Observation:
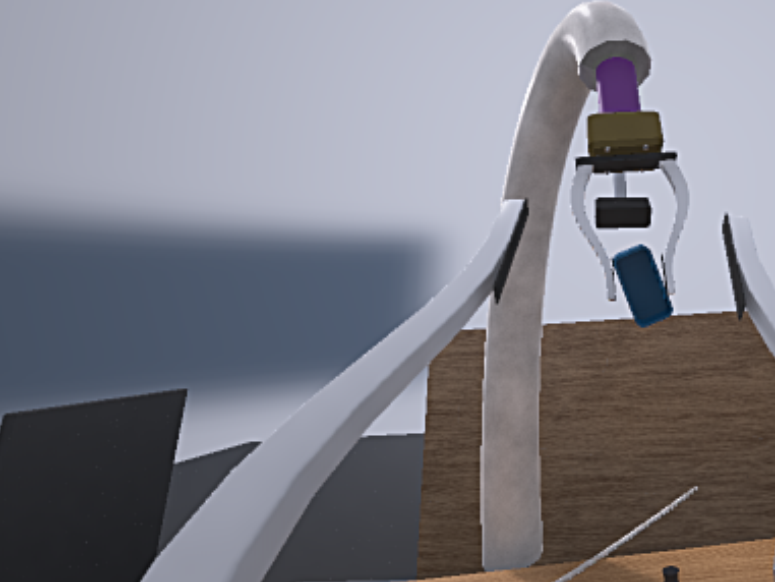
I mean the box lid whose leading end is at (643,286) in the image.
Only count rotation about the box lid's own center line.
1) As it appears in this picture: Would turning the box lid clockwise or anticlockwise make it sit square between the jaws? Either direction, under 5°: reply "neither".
Clockwise
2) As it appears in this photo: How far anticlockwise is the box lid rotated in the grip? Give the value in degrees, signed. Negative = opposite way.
17
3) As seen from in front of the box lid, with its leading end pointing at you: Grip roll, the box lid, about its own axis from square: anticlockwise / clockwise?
Anticlockwise
